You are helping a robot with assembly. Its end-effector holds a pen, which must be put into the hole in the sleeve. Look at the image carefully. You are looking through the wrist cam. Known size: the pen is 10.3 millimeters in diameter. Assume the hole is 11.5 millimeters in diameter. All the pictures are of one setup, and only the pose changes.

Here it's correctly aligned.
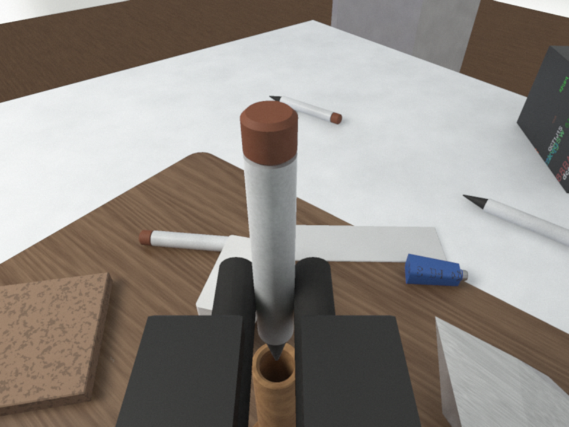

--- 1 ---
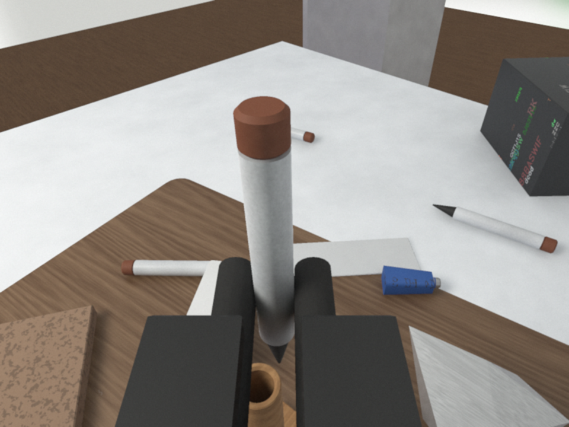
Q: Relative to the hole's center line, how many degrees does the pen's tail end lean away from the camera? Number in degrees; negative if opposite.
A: 0

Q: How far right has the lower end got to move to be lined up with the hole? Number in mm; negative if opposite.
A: -7.9

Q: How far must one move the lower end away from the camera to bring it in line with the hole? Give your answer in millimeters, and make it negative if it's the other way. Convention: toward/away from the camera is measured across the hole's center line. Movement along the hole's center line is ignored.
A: 1.4
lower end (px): (279, 361)
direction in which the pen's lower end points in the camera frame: [0.03, 0.77, 0.64]

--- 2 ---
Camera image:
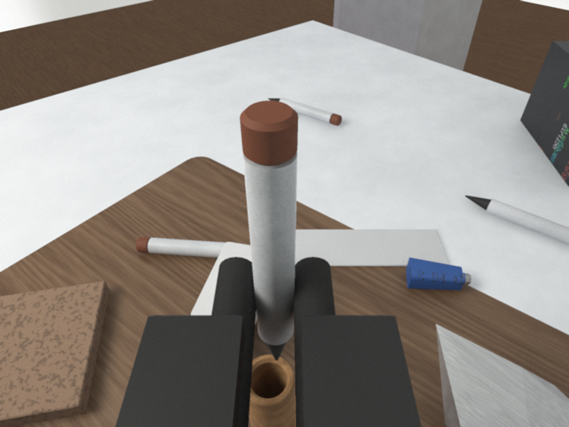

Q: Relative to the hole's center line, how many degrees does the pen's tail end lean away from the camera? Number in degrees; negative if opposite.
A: 0

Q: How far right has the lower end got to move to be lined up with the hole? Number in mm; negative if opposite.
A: -3.1

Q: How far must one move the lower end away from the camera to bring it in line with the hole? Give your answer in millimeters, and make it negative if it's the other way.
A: -4.9
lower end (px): (276, 359)
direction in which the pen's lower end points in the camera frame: [0.00, 0.75, 0.67]

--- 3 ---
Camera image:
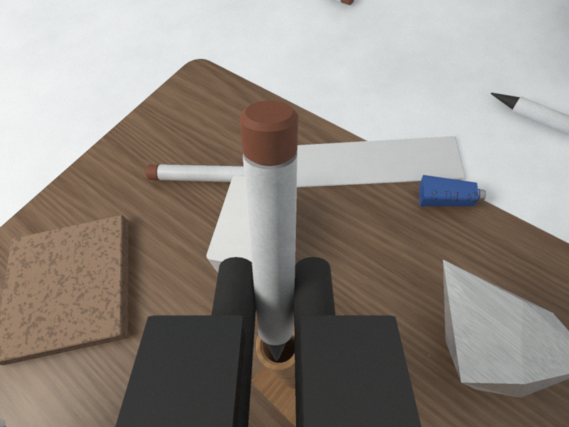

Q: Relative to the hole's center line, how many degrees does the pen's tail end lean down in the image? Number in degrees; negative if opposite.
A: -20

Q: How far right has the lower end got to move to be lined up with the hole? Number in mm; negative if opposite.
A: -0.1

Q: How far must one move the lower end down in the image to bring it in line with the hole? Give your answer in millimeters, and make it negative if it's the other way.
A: -5.8
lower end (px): (276, 359)
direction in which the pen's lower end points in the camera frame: [0.00, 0.75, 0.67]

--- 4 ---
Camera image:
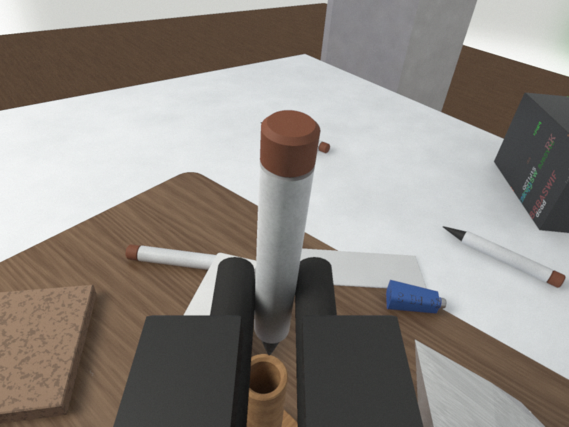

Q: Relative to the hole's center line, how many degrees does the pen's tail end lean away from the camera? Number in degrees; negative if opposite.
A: -7

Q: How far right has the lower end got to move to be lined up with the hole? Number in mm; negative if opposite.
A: -1.3

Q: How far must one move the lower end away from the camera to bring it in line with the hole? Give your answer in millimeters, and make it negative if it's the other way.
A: -2.2
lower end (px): (269, 354)
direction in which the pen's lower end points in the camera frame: [-0.07, 0.71, 0.71]

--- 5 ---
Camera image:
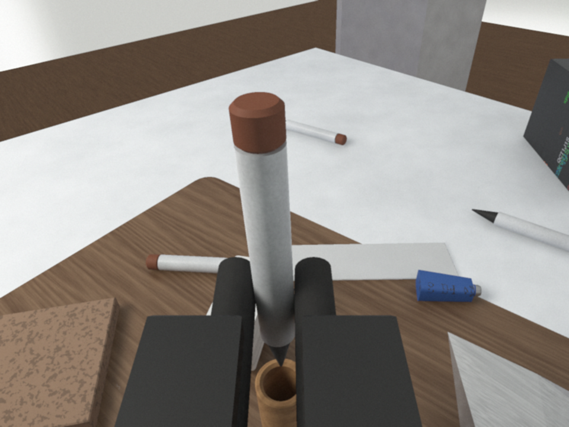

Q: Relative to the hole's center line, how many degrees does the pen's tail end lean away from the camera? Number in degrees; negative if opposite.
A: 0

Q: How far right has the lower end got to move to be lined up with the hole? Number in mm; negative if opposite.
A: -0.5

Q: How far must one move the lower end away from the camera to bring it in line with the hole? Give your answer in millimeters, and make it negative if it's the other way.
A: -3.5
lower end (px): (281, 364)
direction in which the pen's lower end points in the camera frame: [0.04, 0.79, 0.61]

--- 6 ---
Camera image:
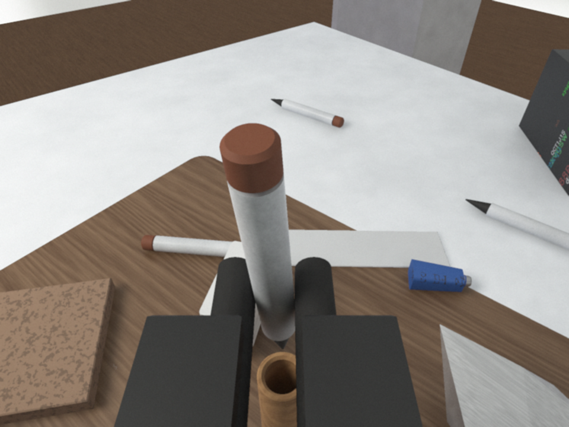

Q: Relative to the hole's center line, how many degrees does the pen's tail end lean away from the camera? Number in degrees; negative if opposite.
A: -7

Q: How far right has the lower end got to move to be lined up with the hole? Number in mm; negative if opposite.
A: -0.2

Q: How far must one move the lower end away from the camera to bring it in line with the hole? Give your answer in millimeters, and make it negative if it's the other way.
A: -7.0
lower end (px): (282, 347)
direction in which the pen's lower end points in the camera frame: [0.06, 0.65, 0.75]

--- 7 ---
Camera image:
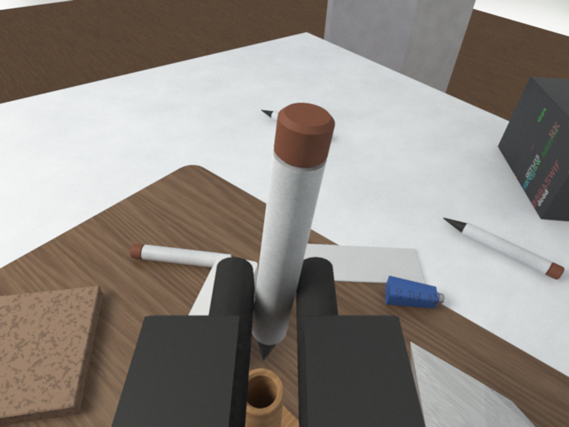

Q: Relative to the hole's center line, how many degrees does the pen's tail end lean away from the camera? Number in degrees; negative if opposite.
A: 0

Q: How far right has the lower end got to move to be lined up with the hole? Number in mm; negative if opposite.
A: -0.9

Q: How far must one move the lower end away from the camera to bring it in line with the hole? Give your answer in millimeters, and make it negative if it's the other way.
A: -1.2
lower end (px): (263, 358)
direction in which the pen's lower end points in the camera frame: [-0.13, 0.74, 0.66]
